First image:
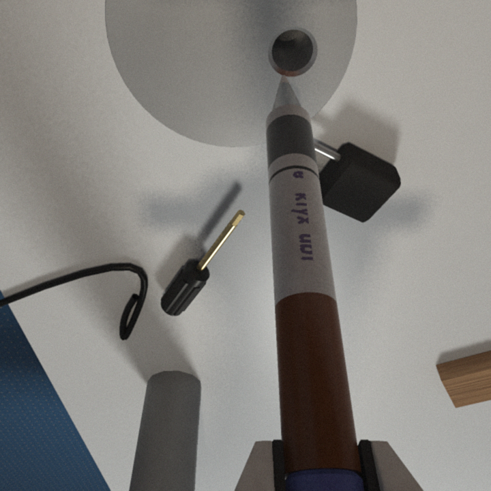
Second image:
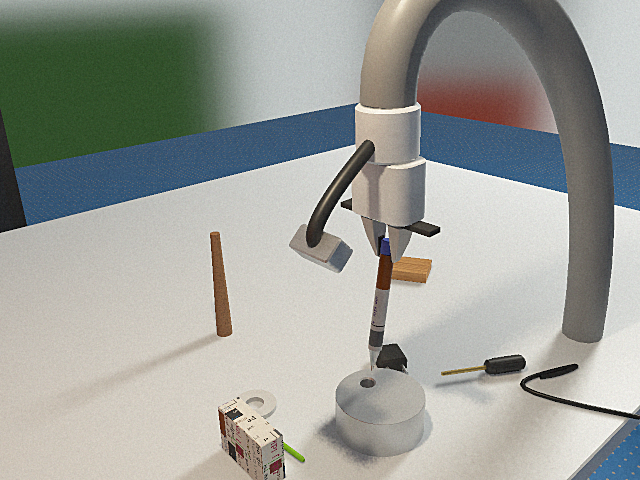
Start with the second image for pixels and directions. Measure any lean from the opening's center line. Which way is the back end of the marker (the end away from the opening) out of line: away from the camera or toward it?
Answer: Away from the camera
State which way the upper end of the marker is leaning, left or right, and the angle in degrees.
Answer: Right, 6 degrees
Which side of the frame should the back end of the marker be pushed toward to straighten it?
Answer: Left
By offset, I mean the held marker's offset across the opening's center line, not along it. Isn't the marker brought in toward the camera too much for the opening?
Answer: Yes
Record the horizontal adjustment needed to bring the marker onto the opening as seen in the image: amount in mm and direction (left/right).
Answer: 4.9 mm left
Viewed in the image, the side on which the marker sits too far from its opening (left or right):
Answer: Right
